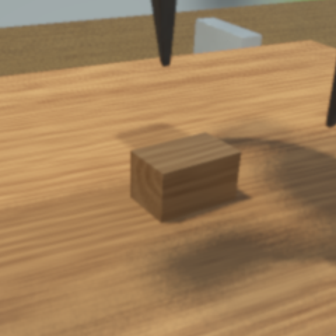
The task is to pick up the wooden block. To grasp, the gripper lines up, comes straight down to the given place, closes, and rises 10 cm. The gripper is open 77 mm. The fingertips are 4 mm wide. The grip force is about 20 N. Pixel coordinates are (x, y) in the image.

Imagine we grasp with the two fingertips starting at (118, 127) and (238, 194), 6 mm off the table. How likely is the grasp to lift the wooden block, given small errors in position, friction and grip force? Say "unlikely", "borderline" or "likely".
borderline
